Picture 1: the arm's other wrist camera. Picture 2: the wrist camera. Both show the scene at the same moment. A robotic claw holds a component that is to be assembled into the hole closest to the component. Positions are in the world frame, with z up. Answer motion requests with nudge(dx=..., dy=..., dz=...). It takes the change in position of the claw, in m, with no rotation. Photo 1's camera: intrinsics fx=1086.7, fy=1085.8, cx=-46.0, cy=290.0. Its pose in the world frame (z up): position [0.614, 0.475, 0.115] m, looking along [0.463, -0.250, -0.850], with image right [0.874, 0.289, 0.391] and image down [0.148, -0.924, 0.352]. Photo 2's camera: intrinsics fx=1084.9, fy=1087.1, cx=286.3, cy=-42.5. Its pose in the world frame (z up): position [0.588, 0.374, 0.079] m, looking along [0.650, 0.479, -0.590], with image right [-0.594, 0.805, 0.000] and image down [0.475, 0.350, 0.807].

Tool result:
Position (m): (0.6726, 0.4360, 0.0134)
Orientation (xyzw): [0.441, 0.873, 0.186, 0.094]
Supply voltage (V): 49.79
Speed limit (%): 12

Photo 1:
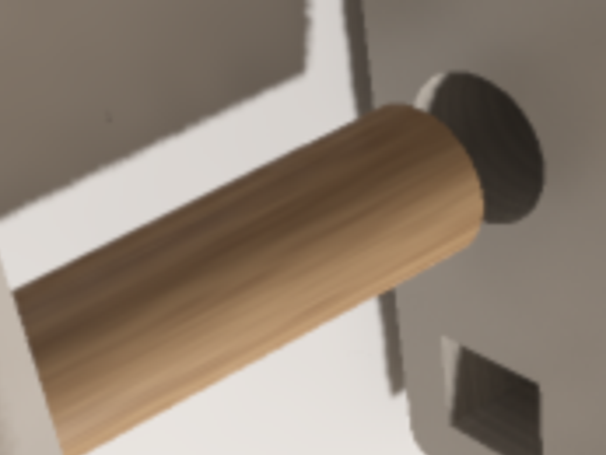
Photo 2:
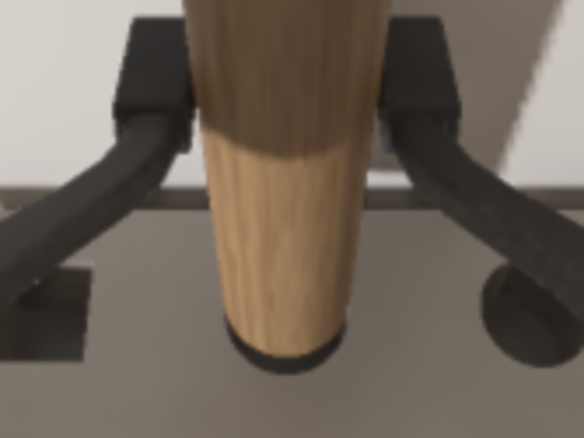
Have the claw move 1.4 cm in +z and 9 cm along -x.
nudge(dx=-0.0900, dy=0.0000, dz=0.0140)
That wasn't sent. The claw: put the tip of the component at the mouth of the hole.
nudge(dx=0.0071, dy=0.0053, dz=0.0000)
